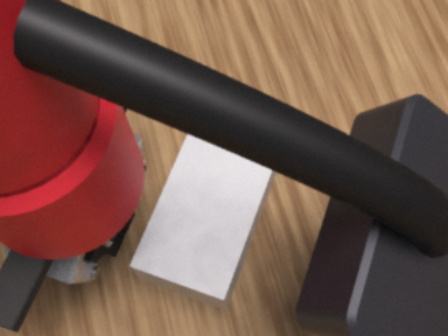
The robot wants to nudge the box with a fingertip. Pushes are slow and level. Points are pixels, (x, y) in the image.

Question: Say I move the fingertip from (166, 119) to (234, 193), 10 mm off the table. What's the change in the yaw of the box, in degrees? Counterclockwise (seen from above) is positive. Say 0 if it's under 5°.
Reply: -27
